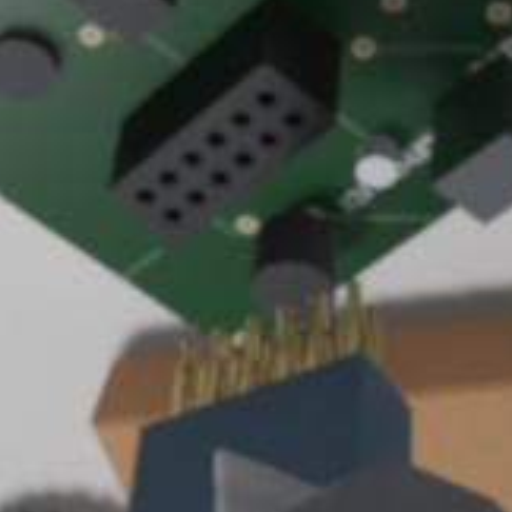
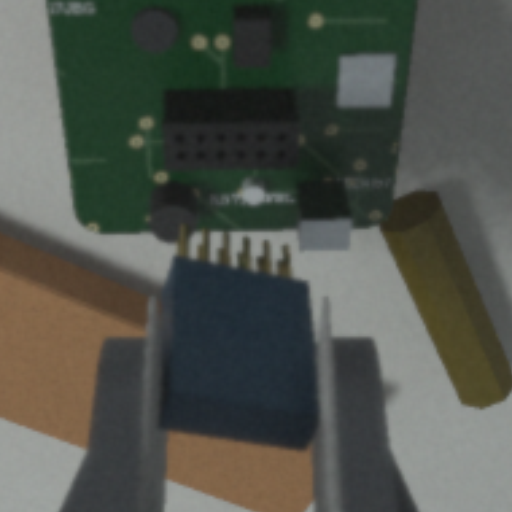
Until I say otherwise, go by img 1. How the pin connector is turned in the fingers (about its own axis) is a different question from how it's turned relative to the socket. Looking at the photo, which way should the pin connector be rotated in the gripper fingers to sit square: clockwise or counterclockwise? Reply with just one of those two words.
counterclockwise

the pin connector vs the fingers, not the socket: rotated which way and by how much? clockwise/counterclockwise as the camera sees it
clockwise, 16.0°

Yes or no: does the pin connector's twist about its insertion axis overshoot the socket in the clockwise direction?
Yes

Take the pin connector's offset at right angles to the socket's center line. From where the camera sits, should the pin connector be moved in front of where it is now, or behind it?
in front

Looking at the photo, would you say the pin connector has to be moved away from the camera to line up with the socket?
No

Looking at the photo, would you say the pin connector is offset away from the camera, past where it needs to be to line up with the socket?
Yes

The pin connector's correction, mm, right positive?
-5.4 mm

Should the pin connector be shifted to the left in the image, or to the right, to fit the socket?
It should be shifted to the left.

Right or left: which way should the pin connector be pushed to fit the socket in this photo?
It should be pushed to the left.
